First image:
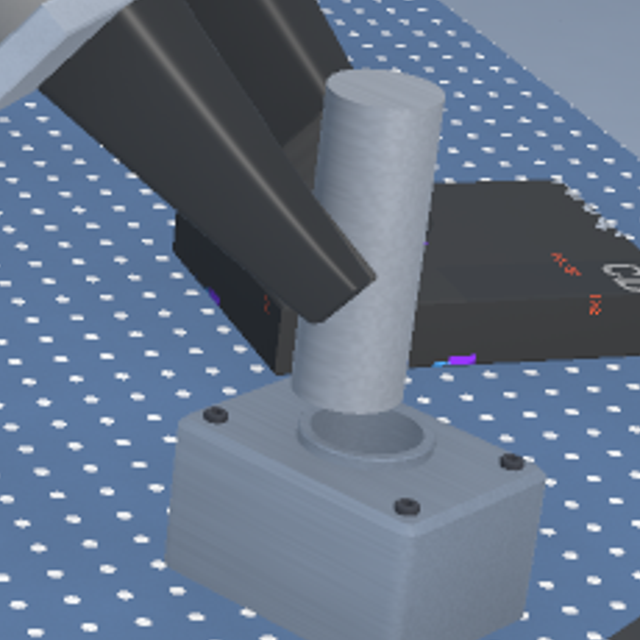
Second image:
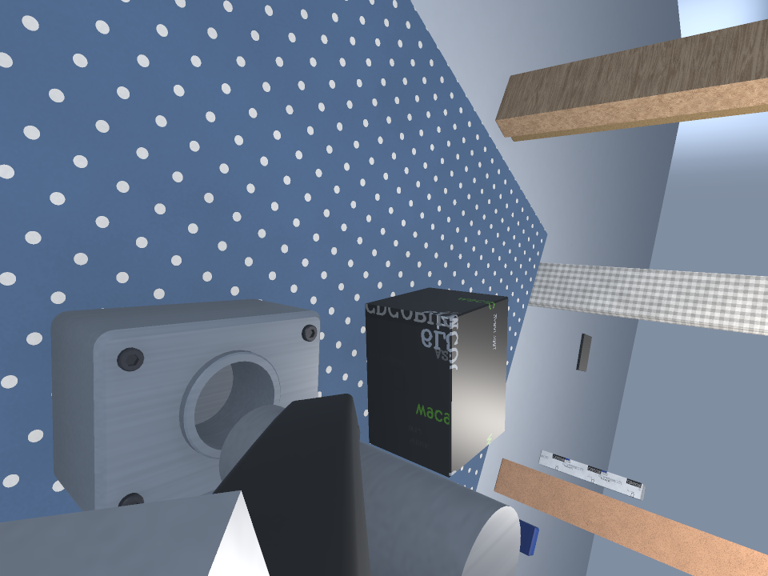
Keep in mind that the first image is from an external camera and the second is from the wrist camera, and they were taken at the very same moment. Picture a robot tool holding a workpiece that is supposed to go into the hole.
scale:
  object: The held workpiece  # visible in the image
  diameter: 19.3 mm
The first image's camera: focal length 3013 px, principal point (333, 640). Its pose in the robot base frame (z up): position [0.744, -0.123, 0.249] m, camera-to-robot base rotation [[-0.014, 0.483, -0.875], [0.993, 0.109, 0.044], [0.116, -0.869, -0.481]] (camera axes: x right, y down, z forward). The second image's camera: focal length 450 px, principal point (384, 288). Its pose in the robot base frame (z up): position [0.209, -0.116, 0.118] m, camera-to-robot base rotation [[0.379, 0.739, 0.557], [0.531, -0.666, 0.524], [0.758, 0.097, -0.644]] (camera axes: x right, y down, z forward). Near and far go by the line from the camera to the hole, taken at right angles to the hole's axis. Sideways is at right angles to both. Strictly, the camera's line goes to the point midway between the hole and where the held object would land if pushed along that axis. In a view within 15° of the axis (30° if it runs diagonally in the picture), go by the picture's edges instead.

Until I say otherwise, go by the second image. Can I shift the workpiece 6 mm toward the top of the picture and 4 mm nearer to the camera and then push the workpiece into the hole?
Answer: Yes. It's already straight, so go ahead.
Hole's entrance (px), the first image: (367, 428)
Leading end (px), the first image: (346, 389)
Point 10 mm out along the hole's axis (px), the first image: (374, 375)
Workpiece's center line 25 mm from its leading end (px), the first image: (364, 252)
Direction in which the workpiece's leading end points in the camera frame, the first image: [-0.12, 0.87, 0.48]
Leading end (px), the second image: (261, 450)
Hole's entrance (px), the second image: (237, 405)
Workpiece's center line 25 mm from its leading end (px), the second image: (344, 497)
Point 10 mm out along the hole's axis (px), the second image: (263, 418)
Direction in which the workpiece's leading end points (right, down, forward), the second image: [-0.76, -0.10, 0.64]
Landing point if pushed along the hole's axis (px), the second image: (236, 436)
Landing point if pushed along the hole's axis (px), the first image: (340, 439)
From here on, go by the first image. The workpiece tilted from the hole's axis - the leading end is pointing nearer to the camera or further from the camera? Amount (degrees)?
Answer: 0°
